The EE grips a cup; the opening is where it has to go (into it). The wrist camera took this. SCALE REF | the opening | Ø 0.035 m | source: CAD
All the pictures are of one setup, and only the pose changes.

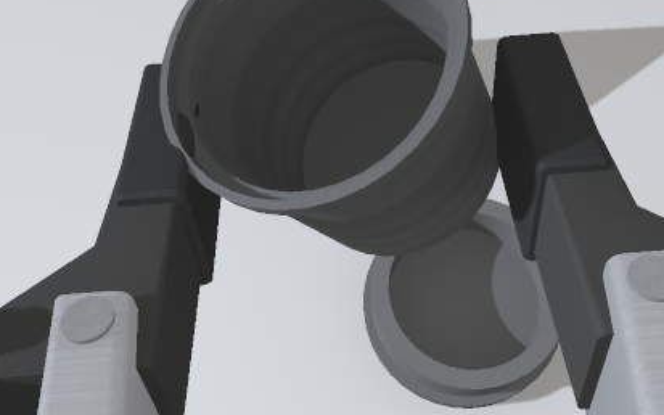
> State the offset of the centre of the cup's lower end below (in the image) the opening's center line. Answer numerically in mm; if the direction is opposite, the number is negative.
-2.9
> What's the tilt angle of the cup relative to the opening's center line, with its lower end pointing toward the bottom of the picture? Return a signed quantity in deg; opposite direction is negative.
-1.9
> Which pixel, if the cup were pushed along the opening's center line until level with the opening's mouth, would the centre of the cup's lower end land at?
[391, 275]
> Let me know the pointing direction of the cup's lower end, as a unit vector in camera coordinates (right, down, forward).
[0.37, 0.34, 0.86]
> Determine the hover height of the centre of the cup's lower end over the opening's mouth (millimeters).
67.3 mm

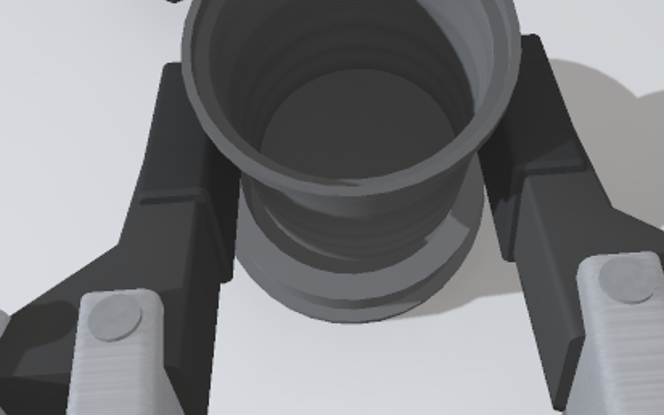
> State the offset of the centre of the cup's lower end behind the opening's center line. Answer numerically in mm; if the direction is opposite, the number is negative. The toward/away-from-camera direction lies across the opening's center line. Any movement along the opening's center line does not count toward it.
-3.0
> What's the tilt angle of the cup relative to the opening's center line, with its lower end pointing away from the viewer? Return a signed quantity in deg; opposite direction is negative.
-6.4
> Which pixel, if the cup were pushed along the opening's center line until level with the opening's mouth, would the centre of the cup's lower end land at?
[358, 181]
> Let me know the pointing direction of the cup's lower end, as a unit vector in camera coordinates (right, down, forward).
[0.05, 0.40, 0.91]
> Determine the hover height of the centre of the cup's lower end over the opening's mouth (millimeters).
12.8 mm
